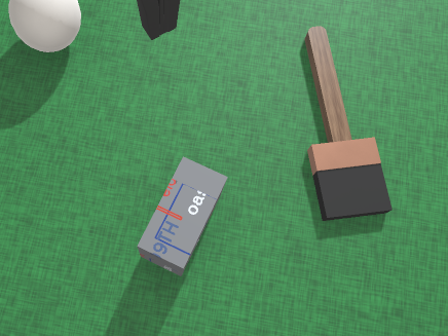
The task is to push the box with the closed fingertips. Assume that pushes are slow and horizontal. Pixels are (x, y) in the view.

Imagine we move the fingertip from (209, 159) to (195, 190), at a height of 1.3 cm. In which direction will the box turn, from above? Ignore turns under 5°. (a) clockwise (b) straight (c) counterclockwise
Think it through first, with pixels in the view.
In the view, it goes mostly down.
The center of mass is at (182, 218). Projected to the push's height, it's at (181, 222).
The push's line passes through the center of mass.
Pushing down, through the center of mass, slides it with almost no turn.
Answer: b
